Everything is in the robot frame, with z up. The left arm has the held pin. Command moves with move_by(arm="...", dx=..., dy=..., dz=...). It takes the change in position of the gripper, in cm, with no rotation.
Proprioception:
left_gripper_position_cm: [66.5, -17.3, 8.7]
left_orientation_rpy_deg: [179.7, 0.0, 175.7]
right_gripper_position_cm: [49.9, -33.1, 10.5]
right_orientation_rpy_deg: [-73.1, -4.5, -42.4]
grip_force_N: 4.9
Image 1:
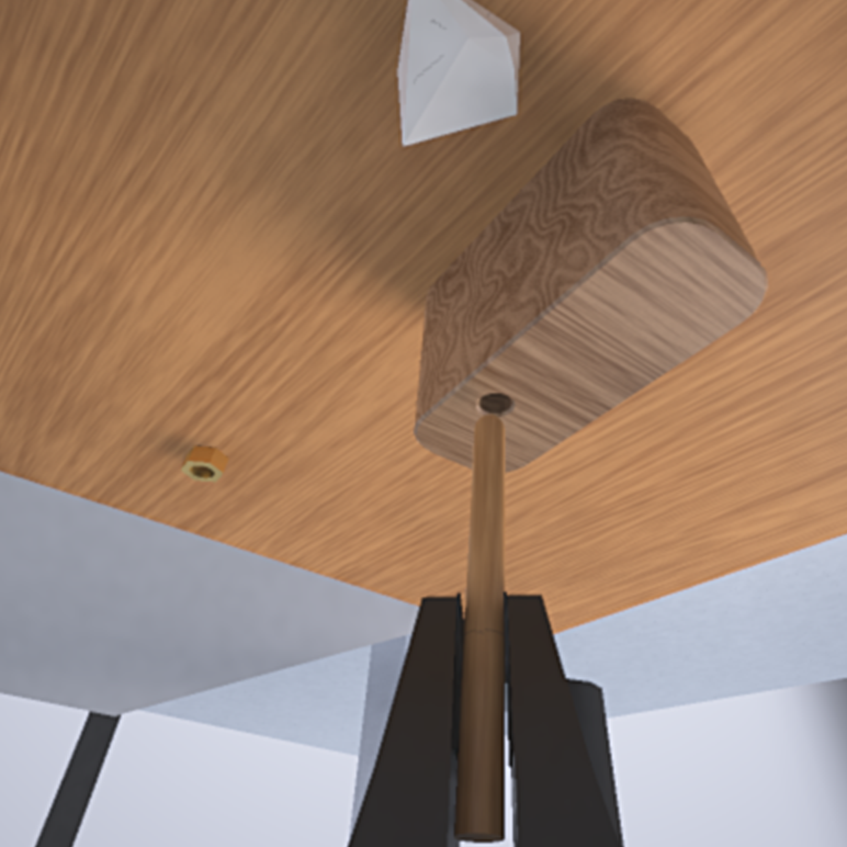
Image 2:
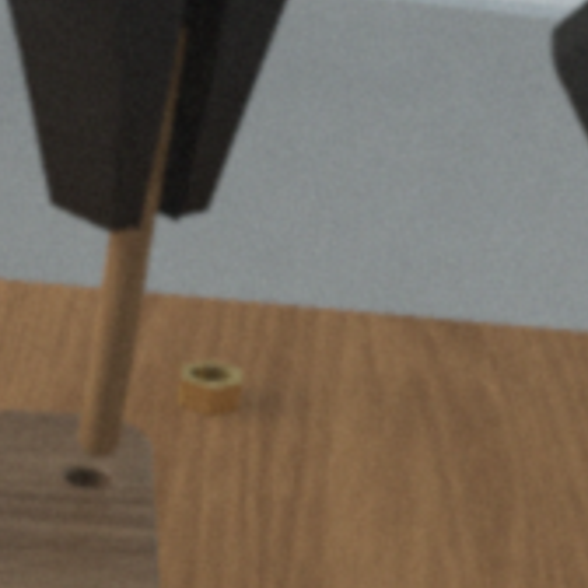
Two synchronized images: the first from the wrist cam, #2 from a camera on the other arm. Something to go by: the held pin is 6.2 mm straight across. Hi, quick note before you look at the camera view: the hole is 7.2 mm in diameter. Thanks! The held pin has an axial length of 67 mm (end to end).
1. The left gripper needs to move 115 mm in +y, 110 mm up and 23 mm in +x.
move_by(arm="left", dx=2.3, dy=11.5, dz=11.0)
